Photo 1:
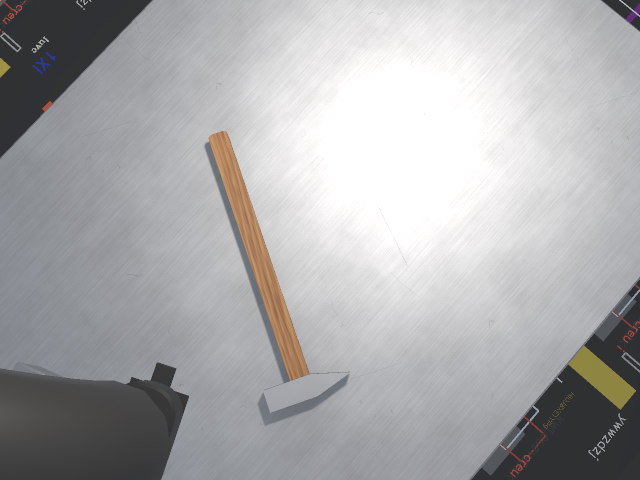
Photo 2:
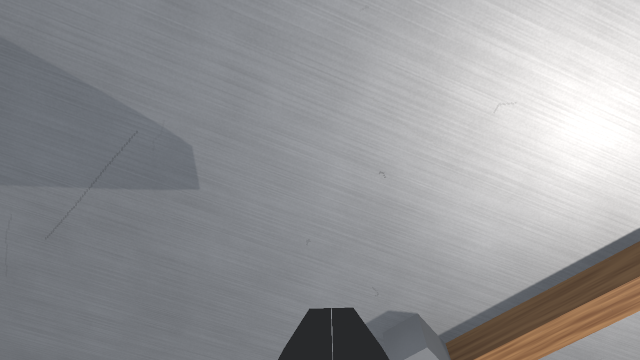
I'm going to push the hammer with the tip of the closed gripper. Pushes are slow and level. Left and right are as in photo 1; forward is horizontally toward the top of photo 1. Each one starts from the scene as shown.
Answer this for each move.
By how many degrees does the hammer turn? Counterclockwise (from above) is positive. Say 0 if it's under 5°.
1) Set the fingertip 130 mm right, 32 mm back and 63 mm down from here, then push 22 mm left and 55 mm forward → 0
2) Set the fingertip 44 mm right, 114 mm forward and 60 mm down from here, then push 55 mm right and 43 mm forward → -24
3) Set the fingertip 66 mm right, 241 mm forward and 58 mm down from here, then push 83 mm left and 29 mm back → 19
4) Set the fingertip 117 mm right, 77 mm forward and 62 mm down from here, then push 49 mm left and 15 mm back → 41
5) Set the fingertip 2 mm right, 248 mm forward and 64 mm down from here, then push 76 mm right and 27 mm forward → -16
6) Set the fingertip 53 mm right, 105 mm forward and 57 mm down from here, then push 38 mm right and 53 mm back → -17
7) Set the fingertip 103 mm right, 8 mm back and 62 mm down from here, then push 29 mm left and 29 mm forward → -27
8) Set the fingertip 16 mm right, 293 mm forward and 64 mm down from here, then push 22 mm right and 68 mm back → 0
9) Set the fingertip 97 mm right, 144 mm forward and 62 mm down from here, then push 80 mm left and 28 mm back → 34
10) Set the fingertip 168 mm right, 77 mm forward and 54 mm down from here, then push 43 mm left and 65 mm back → -28
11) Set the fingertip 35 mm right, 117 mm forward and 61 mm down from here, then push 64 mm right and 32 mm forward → -24
